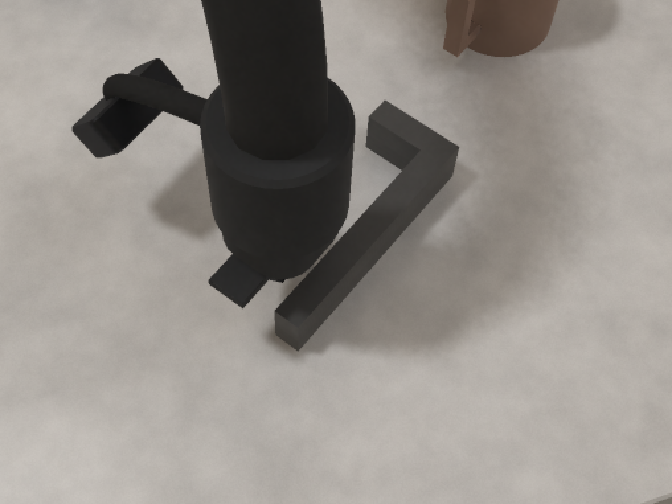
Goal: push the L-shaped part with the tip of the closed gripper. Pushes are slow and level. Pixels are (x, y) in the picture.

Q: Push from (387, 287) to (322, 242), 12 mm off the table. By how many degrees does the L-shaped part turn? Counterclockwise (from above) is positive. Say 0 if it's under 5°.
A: -25
